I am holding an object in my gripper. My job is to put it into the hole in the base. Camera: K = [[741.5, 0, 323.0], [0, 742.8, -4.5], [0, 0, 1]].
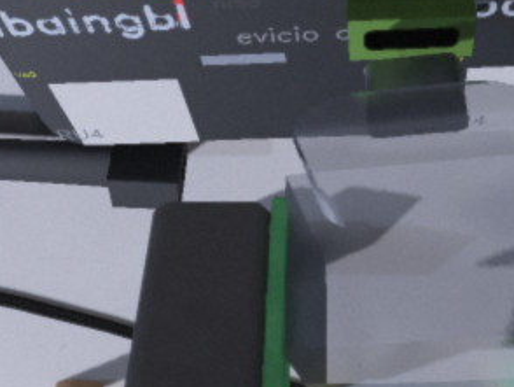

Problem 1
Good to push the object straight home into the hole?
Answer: No. Turn the object 7 degrees clockwise, as seen from its back end. Shift the object 2 mm to the near side. Then guide it straight in.
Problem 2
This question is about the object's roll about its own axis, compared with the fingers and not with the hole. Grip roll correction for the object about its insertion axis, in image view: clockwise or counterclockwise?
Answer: clockwise
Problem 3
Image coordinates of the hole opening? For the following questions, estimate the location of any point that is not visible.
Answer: (411, 39)
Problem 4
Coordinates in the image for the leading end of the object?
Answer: (412, 65)
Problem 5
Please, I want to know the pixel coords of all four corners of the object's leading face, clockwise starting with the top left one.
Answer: (365, 61), (456, 51), (458, 69), (369, 79)
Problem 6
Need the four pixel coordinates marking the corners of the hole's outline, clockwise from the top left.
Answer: (363, 30), (460, 26), (457, 47), (363, 51)
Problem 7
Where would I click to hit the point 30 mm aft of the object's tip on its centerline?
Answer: (434, 299)
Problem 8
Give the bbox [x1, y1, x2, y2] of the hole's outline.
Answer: [363, 26, 460, 51]
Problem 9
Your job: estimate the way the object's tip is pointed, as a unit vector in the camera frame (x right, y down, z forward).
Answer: [0.00, -0.74, 0.67]
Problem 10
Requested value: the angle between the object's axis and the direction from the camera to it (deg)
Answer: 54 degrees
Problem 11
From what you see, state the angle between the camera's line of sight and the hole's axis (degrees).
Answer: 53 degrees
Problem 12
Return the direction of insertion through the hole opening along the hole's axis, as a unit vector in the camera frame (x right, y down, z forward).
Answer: [0.00, -0.76, 0.65]
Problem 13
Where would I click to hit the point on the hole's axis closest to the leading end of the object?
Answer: (413, 56)
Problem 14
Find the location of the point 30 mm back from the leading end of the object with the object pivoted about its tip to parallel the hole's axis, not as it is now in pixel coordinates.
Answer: (436, 301)
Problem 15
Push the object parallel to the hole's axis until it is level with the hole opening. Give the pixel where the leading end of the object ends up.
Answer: (410, 48)
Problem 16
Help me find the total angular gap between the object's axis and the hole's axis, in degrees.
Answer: 1 degree
